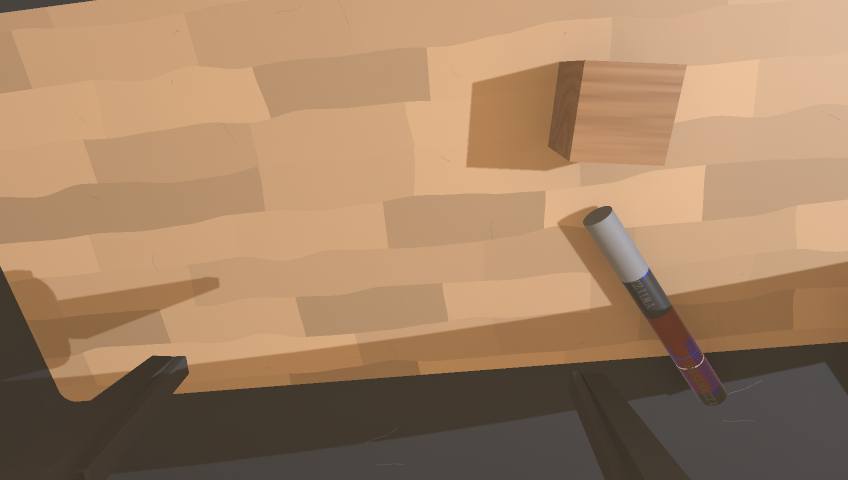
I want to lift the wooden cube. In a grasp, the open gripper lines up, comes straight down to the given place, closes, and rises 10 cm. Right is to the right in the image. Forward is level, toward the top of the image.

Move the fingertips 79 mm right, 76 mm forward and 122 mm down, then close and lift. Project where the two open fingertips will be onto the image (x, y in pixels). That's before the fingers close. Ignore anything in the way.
(482, 47) and (697, 54)

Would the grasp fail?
Yes
